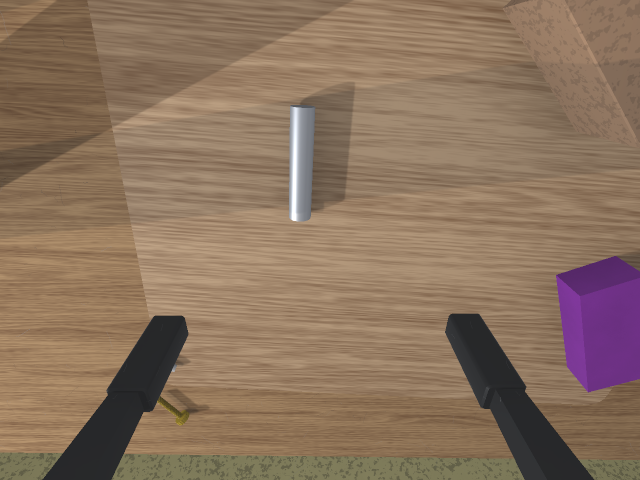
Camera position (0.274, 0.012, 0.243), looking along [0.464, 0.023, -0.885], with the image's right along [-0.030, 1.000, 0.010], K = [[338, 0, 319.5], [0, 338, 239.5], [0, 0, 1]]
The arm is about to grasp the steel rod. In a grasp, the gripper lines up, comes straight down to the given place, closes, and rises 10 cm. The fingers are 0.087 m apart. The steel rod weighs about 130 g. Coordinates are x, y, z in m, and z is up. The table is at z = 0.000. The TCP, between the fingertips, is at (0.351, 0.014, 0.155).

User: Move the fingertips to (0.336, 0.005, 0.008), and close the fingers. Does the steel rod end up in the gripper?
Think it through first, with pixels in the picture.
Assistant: Open fingertips: (241, 163) and (365, 162)
Their height above the table: 0.008 m
Way in: clear.
The fingers overlap it by 0.009 m from their tips.
Width at the pads: 0.016 m
Once gripped, the pads press on it about 5° from head-on.
Weight: about 130 g
Center of mass: (301, 165), 0.002 m horizontally from the middle of where it's gripped
The pads can hold that.
Answer: Yes
